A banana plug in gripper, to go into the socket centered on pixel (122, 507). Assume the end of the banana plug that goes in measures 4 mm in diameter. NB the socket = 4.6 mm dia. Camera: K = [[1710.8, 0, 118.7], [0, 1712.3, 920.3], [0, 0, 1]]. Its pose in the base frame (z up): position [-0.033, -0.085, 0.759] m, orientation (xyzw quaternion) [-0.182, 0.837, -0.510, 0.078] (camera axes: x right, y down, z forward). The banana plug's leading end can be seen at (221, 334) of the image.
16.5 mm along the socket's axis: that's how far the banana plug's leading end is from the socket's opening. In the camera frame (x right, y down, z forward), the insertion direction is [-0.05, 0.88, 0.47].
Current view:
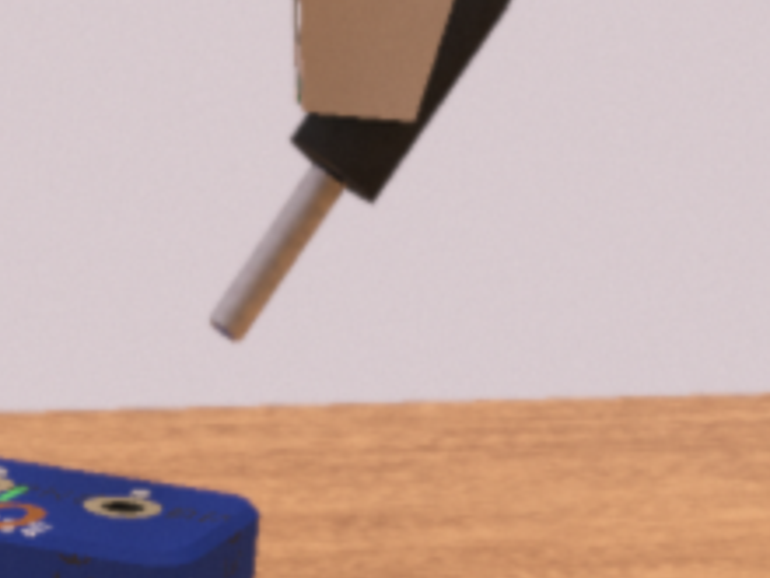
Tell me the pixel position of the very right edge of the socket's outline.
(145, 508)

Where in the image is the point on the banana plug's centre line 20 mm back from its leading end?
(344, 153)

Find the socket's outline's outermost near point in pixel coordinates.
(121, 513)

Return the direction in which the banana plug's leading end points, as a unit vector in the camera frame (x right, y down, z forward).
[-0.57, 0.77, 0.29]

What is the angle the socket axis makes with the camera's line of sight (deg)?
76°

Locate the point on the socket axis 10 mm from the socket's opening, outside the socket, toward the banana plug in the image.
(128, 406)

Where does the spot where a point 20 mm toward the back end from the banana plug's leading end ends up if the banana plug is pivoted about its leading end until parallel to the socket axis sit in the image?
(239, 111)

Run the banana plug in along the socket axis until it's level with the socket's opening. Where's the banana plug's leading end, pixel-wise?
(208, 500)

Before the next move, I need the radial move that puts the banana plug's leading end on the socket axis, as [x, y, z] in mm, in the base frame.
[6.5, 7.7, 0.0]

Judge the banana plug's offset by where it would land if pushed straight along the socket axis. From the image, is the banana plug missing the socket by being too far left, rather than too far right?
No

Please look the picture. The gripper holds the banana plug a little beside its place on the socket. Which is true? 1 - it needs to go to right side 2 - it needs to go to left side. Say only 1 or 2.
2

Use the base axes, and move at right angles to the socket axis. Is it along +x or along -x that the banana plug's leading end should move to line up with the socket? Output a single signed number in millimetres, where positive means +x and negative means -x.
6.5

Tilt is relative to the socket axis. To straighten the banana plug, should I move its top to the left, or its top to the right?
Top to the left

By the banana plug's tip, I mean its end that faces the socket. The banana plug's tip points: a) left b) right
a

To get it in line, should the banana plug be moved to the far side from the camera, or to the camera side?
To the camera side, 5.0 mm.

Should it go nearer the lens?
Yes

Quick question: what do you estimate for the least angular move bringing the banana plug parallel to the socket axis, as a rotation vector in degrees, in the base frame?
[-18, 27, 0]
